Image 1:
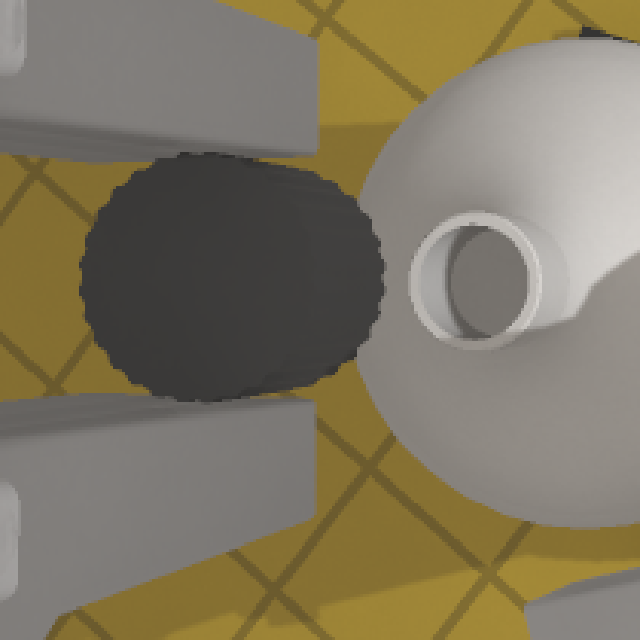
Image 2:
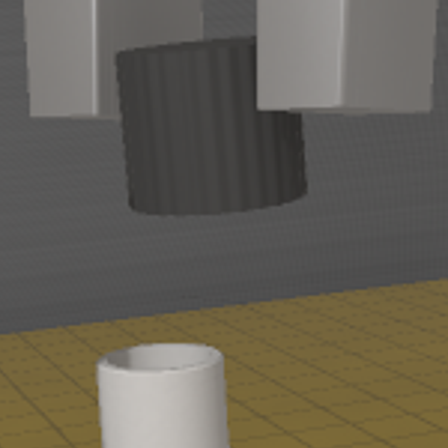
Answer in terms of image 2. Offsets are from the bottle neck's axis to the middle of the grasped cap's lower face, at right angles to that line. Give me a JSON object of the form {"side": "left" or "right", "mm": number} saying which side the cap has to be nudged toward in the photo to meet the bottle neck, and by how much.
{"side": "left", "mm": 7.2}
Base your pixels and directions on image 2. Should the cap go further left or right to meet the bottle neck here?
left
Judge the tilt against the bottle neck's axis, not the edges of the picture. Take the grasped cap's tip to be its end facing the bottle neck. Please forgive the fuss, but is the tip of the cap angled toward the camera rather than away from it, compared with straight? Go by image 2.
No
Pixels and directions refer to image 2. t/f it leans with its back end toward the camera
true
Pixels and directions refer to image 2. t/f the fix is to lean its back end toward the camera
false
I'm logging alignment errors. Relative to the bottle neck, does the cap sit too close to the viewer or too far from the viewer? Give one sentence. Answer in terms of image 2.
It sits too far from the viewer.
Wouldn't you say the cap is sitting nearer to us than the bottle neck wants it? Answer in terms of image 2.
No
